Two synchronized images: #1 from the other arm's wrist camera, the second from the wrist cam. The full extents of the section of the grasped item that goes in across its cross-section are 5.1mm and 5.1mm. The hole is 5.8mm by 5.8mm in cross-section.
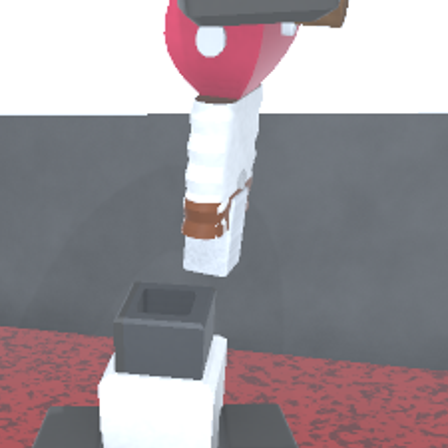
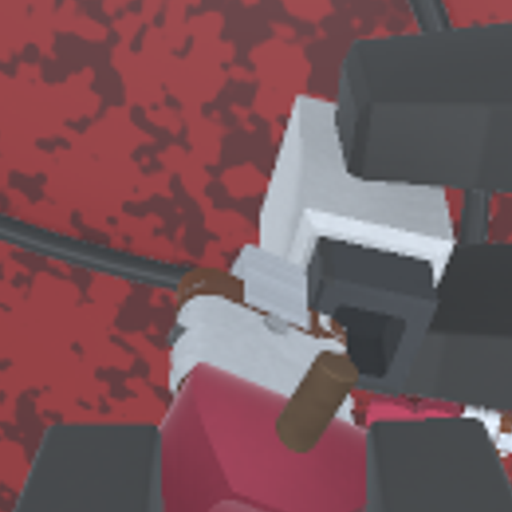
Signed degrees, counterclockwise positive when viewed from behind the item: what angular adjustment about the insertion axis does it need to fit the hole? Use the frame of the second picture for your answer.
+12

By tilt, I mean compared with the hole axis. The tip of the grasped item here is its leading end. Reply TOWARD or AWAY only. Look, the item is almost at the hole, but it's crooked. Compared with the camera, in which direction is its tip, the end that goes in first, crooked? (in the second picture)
AWAY

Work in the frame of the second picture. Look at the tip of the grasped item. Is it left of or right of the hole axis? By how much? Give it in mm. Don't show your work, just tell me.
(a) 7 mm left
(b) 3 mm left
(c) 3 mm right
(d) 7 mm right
a

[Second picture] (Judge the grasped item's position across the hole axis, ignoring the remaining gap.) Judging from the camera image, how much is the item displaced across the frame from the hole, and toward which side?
7 mm toward the left

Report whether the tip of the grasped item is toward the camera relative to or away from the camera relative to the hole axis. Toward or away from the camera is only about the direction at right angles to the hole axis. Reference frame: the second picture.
toward
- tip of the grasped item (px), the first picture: (211, 265)
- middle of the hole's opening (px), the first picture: (166, 301)
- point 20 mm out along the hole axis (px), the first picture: (168, 89)
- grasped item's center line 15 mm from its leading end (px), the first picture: (226, 120)
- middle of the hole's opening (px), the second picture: (361, 342)
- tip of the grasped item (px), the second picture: (261, 281)
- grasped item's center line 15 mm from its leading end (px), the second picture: (262, 393)
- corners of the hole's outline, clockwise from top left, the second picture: (337, 303), (409, 319), (384, 378), (315, 364)
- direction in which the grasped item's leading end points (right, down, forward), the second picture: [0.04, -0.65, 0.76]
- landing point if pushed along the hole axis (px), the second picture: (261, 279)
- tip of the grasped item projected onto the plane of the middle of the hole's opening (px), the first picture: (210, 268)

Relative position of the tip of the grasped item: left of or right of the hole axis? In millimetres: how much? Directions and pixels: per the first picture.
5 mm right

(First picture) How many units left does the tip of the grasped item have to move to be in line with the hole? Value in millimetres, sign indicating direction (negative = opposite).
5
